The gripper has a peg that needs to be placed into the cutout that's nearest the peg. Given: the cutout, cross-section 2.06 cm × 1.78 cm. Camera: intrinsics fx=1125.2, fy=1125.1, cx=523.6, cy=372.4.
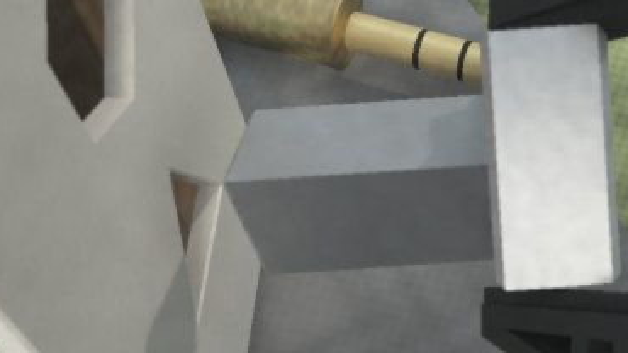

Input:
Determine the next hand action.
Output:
Swing the peg's rear end 5° down in the image, pivoting on its tip. Twist it 30° clockwise, as seen from its rear end. Shift the peg 4.6 mm down in the image and 7.3 mm farther from the camera. Then slide it straight in.

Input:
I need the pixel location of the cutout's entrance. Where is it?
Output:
[198, 227]

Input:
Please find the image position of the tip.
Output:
[245, 190]

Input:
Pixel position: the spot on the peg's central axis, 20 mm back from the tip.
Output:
[416, 178]

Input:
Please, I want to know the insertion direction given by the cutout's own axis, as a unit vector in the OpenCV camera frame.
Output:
[-1.00, -0.03, 0.02]

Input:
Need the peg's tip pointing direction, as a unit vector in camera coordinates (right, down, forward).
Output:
[-1.00, 0.07, 0.00]

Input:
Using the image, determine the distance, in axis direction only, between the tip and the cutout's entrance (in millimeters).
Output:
7.9

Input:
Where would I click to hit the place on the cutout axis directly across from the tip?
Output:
[261, 228]

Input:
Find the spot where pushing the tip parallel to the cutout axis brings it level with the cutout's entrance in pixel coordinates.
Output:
[178, 188]

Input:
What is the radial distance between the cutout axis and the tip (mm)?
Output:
8.6
